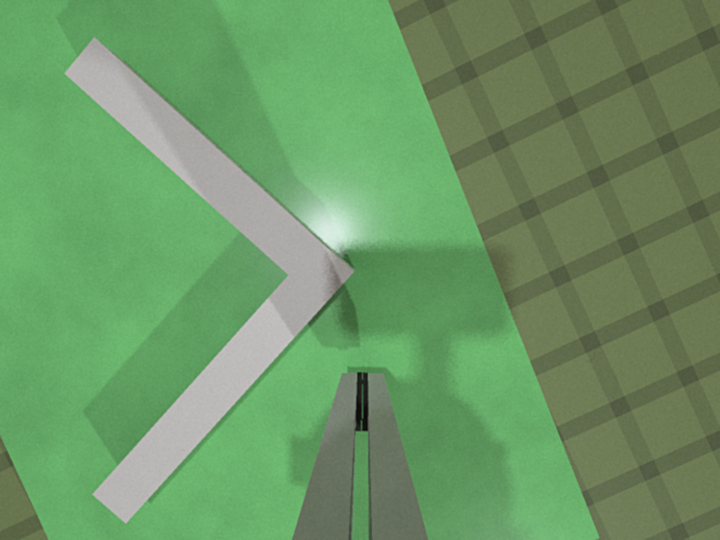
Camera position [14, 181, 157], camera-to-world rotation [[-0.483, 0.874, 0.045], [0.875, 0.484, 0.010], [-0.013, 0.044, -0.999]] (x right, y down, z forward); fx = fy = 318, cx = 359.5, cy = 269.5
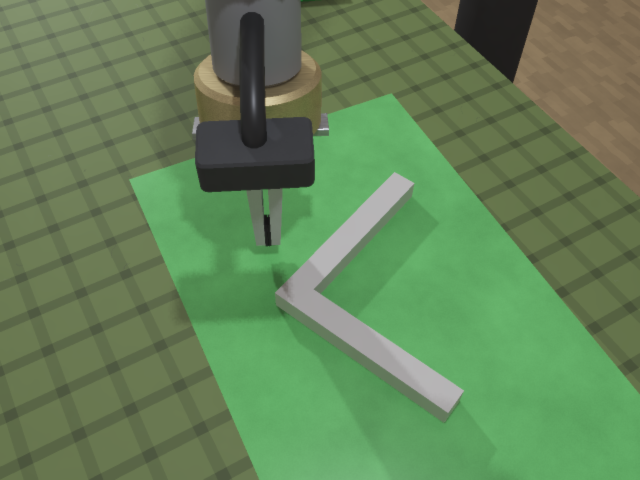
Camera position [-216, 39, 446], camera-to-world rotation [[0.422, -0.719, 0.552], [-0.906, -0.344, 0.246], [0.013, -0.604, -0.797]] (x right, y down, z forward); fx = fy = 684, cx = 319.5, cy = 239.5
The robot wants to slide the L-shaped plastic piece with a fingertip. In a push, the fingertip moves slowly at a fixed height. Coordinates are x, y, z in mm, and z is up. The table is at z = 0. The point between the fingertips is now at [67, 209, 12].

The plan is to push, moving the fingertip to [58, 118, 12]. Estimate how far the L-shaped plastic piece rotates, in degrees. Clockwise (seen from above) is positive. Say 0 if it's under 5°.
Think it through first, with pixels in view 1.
The push goes from [362, 385] to [198, 274].
In view 1, it goes mostly left.
The center of mass is at [216, 282].
The push's line passes through the center of mass.
Pushing left, through the center of mass, slides it with almost no turn.
Answer: 0
